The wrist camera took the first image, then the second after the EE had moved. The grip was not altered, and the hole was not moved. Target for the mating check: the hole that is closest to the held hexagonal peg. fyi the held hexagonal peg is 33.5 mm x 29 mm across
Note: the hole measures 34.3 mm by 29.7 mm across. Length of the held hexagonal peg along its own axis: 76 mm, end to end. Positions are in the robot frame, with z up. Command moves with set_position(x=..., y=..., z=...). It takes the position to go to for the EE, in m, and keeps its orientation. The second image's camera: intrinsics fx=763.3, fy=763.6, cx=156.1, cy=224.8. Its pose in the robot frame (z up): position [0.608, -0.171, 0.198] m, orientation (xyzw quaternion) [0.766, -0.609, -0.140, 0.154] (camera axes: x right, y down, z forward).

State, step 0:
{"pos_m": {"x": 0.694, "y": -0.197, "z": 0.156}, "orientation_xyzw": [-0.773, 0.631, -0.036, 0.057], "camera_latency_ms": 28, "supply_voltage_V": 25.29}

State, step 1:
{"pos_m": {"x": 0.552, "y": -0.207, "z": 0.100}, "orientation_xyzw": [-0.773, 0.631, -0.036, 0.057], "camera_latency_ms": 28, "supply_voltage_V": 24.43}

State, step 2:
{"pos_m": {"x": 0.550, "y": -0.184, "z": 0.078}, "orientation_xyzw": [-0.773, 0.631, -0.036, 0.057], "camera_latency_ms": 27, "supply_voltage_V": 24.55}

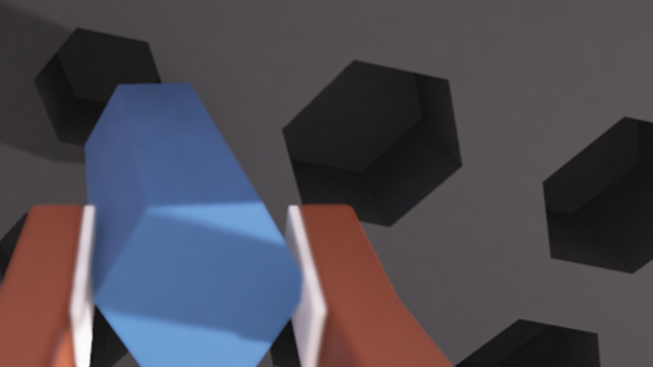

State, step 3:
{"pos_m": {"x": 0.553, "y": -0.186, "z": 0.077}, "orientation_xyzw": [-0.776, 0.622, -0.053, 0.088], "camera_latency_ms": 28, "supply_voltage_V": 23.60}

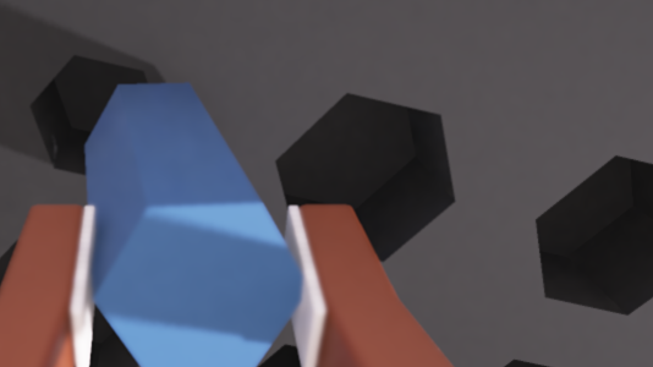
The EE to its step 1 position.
set_position(x=0.552, y=-0.207, z=0.100)
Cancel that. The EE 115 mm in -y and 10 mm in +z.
set_position(x=0.553, y=-0.301, z=0.087)
